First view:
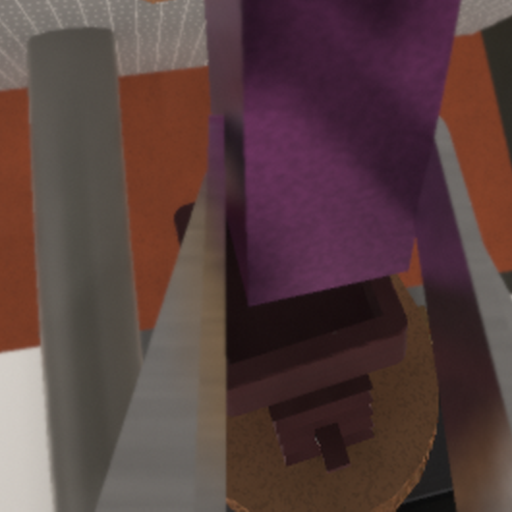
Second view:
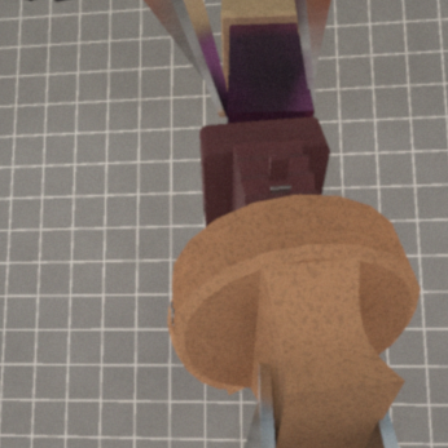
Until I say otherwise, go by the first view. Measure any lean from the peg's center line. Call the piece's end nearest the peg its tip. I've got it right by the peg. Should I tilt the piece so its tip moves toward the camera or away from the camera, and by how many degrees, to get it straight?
Tip away from the camera, 7°
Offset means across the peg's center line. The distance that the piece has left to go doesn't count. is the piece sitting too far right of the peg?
no
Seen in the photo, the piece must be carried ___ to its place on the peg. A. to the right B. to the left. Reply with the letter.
A
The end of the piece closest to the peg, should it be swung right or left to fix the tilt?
It should be swung right.
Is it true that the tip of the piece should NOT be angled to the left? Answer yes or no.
yes
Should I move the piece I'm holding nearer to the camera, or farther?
I should move it farther.
